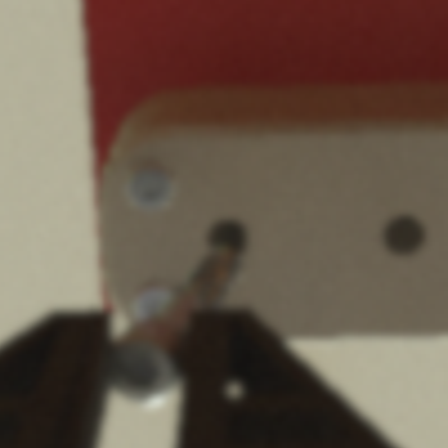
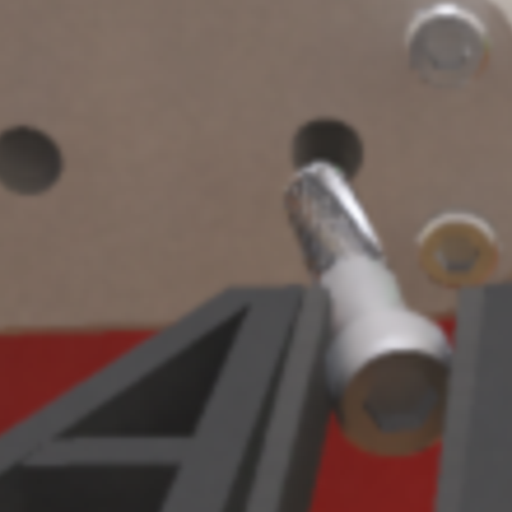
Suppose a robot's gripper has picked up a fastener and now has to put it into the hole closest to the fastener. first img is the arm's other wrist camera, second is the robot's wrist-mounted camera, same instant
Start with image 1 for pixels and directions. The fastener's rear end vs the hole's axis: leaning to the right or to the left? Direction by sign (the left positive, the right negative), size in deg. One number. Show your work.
Tip at (224, 264)
20 mm back along its center line: (161, 343)
If it were straight, that would be at (217, 348)
The difference has a component of 57.3 px to the left
At about 12.22 px/mm, that's 57.3 / 12.22 = 4.7 mm
Its rear end leans asin(4.7 / 20) = 14° that way, so its tip points to the right
=> 14
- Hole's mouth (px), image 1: (228, 239)
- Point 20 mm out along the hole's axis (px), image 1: (222, 315)
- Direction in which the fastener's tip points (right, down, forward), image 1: [0.23, -0.36, 0.90]
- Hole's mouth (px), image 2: (327, 152)
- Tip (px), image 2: (318, 196)
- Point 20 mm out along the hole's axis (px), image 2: (292, 291)
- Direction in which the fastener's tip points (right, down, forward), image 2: [-0.25, -0.40, 0.88]
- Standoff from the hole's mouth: 7.1 mm
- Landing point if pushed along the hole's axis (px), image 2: (329, 152)
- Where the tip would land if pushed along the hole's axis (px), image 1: (226, 239)
